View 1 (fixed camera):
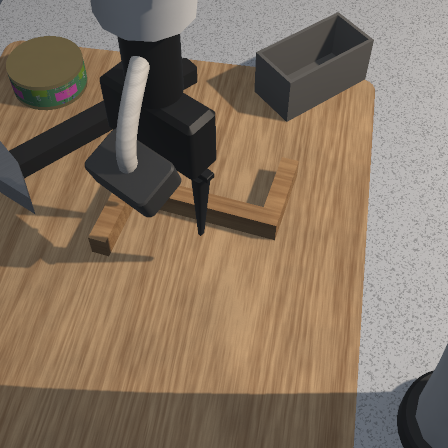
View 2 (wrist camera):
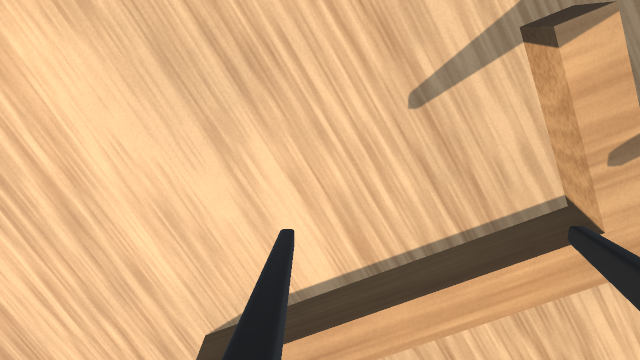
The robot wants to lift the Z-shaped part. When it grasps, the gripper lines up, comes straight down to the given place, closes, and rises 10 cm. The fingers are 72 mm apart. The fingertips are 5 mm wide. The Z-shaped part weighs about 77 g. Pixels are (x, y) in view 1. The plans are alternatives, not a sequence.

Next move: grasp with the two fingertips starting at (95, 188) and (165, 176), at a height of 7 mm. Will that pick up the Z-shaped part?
No

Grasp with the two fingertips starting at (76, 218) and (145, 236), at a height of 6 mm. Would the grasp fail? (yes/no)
no

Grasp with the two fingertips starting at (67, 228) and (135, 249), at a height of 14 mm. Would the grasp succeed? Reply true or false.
true
